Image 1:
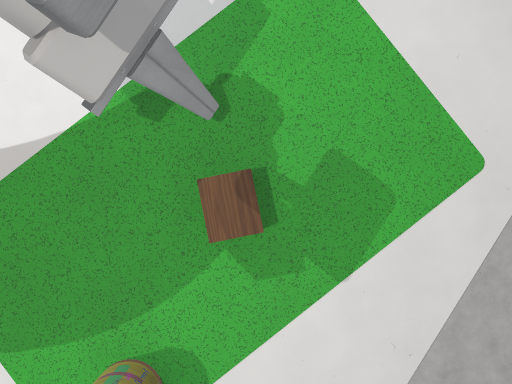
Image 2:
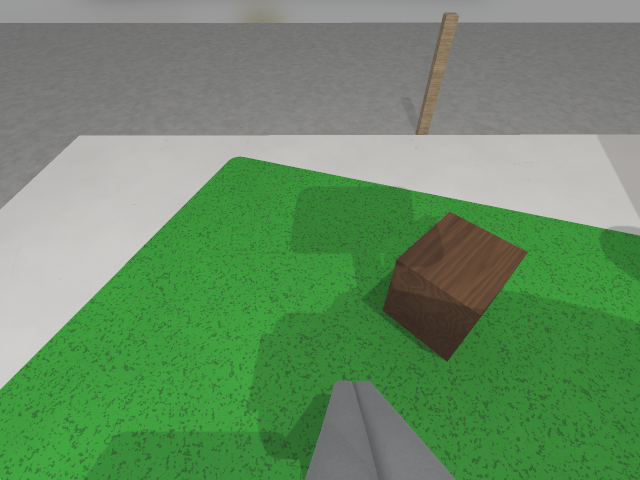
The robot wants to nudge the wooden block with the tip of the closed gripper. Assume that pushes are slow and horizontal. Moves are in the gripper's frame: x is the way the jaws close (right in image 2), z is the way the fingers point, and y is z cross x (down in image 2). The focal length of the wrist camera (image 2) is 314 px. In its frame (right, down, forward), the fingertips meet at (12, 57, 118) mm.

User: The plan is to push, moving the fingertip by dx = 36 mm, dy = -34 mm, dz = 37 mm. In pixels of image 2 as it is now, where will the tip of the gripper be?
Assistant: (421, 283)

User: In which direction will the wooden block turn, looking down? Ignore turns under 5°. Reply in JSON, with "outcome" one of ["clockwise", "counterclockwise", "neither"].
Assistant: {"outcome": "clockwise"}
